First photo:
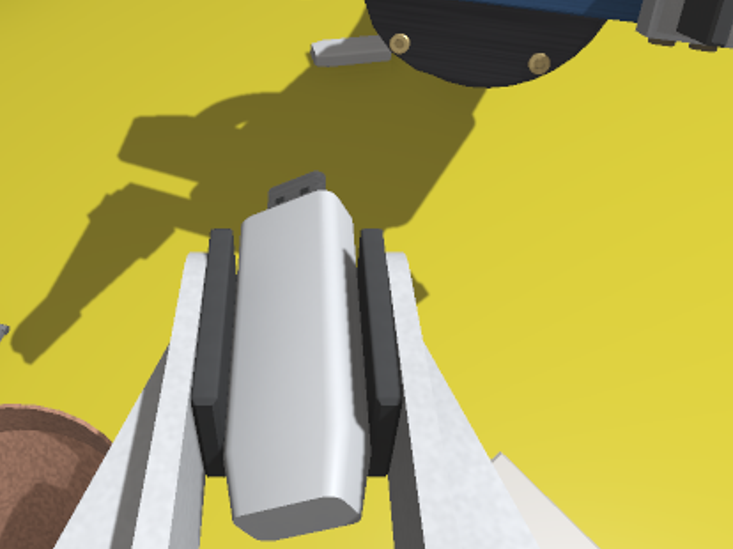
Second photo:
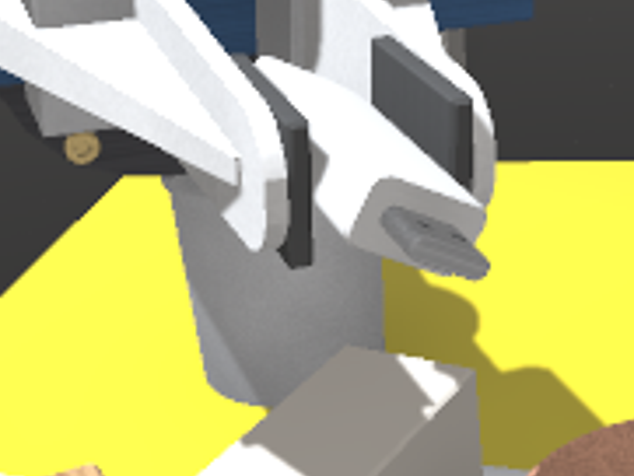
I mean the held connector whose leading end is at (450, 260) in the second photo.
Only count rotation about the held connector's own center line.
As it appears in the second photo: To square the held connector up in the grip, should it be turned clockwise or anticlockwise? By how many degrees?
28° anticlockwise
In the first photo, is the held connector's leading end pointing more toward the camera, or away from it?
Away
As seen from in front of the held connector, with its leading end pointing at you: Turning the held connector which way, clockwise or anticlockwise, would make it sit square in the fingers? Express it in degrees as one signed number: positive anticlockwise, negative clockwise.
28
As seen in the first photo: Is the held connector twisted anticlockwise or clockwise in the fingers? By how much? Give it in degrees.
28° anticlockwise
